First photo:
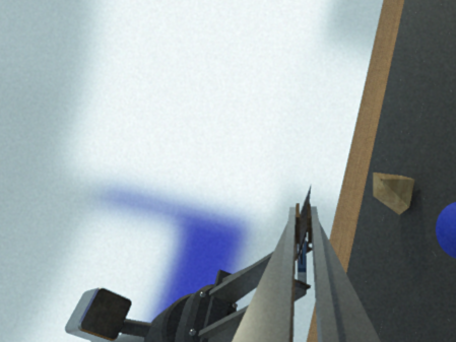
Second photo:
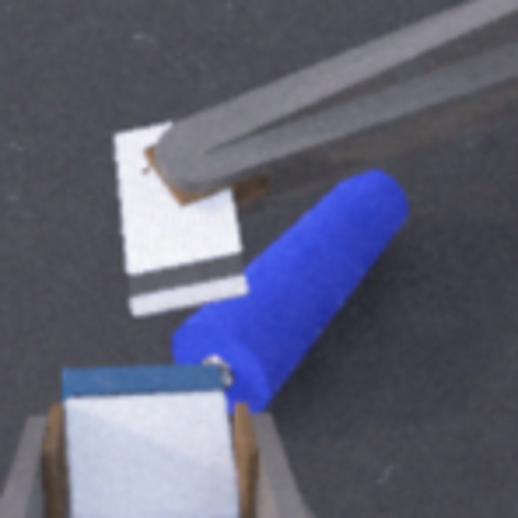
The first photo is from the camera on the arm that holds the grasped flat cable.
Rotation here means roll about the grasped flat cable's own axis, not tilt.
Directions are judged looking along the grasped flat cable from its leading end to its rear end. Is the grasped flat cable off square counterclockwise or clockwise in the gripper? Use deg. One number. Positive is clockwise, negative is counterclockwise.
-16
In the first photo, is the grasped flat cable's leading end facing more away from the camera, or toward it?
away
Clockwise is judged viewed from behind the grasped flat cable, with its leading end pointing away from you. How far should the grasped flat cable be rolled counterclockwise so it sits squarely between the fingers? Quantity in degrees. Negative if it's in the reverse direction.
16
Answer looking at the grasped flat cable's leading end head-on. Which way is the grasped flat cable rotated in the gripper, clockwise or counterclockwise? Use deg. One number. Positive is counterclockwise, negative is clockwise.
16
